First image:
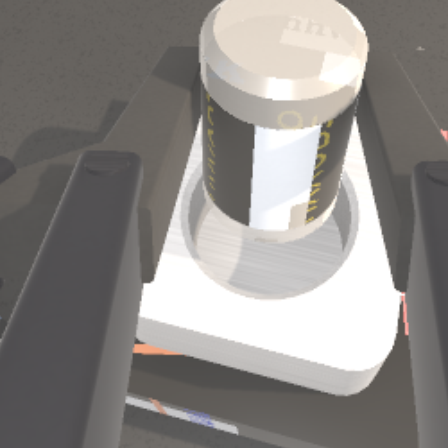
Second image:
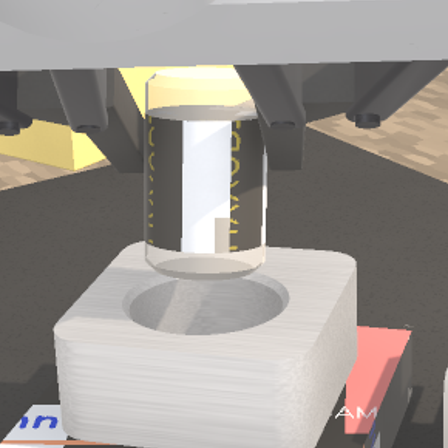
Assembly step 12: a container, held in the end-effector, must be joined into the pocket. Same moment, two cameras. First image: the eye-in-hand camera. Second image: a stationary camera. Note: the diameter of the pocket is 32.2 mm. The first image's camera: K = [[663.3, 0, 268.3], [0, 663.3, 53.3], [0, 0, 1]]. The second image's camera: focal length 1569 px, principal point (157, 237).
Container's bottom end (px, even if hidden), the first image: (270, 189)
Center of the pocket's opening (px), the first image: (269, 209)
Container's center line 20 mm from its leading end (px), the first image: (276, 120)
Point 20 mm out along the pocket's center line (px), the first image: (270, 160)
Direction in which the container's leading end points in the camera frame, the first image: [-0.05, 0.72, 0.69]
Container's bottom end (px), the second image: (204, 268)
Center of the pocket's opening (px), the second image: (205, 299)
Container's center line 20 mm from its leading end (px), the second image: (205, 173)
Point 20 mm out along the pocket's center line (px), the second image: (201, 210)
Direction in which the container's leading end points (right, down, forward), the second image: [-0.01, 0.98, 0.21]
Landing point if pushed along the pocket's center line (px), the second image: (205, 297)
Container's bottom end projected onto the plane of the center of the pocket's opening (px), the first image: (269, 204)

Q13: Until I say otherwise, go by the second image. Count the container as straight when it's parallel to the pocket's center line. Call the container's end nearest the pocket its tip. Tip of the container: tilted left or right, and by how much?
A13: Left by 3.6°

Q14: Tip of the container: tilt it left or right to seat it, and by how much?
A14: Right by 3.6°

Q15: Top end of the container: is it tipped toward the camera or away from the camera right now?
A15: away

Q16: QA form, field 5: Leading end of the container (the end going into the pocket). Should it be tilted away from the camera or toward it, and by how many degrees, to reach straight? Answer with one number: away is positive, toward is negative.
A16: 9.1°

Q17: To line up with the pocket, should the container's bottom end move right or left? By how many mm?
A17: 0 mm

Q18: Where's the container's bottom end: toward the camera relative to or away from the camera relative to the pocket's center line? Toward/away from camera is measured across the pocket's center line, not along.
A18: Away

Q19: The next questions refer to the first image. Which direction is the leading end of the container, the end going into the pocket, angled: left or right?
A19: left

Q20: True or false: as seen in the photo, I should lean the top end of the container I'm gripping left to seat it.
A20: True
